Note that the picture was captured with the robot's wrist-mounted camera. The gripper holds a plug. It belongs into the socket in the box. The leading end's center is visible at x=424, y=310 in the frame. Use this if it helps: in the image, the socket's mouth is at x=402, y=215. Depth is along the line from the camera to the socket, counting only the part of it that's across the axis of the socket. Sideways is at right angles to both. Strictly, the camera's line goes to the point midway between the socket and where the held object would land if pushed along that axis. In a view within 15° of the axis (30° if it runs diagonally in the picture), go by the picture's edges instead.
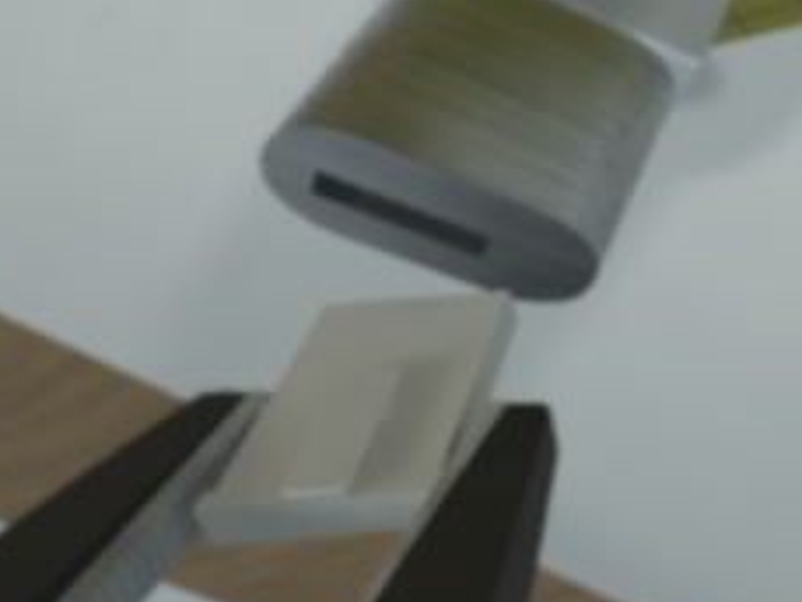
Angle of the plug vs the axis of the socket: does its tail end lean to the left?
No
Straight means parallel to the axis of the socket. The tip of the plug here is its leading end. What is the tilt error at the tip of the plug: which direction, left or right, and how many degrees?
Left, 3°
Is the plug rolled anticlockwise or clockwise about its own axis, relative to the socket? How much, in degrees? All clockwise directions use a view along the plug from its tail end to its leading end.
31° anticlockwise
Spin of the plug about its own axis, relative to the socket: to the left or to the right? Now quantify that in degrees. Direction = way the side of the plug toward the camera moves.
31° left
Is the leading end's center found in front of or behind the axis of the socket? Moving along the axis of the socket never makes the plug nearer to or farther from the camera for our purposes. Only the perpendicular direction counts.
Behind
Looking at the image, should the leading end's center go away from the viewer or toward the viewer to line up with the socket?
Toward
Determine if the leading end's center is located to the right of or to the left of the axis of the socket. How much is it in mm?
7.8 mm right
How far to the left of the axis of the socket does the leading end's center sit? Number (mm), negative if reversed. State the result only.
-7.8
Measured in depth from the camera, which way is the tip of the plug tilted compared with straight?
Away from the camera
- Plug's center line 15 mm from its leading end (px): x=372, y=420
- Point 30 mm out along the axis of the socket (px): x=238, y=467
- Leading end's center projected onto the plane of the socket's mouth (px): x=458, y=251
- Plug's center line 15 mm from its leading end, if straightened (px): x=352, y=435
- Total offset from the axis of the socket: 8.2 mm
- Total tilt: 16°
